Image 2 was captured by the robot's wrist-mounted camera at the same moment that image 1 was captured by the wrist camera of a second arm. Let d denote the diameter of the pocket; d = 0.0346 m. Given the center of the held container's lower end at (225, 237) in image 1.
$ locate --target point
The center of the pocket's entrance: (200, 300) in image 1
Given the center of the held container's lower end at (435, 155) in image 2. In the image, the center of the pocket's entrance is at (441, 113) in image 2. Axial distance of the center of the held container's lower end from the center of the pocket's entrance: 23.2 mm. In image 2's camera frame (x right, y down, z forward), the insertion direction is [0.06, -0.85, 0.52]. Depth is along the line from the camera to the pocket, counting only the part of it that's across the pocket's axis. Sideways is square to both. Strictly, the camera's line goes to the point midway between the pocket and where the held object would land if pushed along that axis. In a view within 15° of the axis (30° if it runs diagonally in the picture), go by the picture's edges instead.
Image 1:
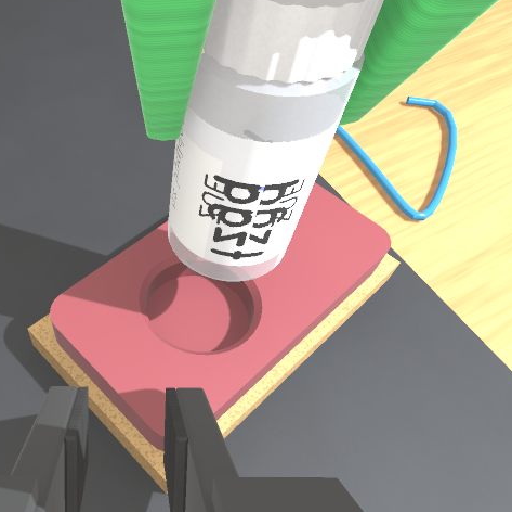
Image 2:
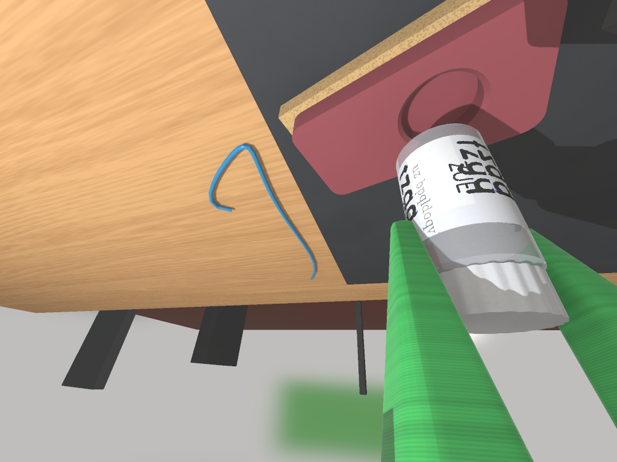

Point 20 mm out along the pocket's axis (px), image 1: (209, 260)
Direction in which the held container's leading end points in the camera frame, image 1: [-0.03, 0.54, 0.84]
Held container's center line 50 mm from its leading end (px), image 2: (470, 260)
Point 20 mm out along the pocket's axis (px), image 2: (452, 141)
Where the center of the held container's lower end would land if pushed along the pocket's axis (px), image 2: (425, 122)
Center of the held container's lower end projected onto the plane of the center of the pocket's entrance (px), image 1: (213, 285)
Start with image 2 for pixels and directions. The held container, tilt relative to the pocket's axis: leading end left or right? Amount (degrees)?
0°
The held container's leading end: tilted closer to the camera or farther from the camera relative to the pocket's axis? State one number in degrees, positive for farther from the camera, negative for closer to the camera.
0
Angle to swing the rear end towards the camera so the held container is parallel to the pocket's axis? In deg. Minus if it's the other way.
0
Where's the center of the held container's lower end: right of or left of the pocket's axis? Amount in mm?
Left, 7.2 mm
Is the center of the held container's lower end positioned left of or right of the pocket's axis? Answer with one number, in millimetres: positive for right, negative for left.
-7.2
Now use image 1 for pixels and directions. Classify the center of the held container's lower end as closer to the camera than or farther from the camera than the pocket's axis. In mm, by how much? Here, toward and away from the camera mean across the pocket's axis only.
Farther, 6.6 mm
